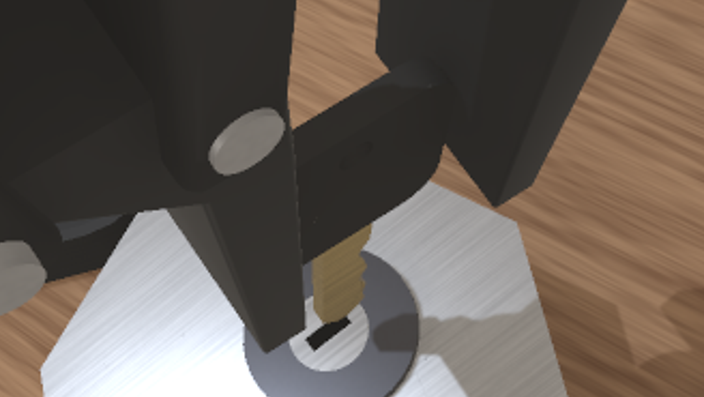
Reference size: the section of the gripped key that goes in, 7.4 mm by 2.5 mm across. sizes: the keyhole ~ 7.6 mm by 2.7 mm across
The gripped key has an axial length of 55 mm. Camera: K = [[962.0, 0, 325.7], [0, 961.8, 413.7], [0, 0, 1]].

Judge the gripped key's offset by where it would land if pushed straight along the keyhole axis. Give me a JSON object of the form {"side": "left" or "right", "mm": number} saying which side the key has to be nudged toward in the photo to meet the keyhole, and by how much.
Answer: {"side": "left", "mm": 4.6}

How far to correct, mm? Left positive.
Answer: 4.6 mm

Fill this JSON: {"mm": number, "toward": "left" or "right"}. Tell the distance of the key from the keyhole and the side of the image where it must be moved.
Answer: {"mm": 4.6, "toward": "left"}

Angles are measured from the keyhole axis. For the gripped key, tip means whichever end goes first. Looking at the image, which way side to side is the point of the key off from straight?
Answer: Left

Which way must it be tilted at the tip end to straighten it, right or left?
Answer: right

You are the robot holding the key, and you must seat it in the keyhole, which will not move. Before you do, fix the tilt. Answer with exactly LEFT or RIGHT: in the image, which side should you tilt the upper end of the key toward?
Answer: LEFT
